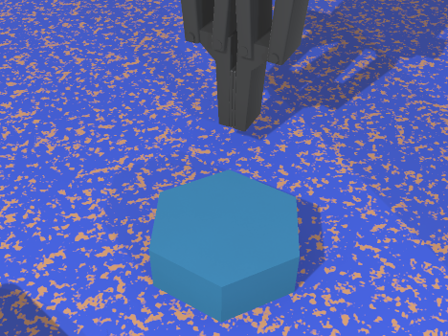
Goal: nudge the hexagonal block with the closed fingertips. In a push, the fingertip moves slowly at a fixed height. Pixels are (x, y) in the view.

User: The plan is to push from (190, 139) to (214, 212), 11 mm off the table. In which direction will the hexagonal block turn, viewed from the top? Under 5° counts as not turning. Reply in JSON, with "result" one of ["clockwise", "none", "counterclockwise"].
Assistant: {"result": "none"}
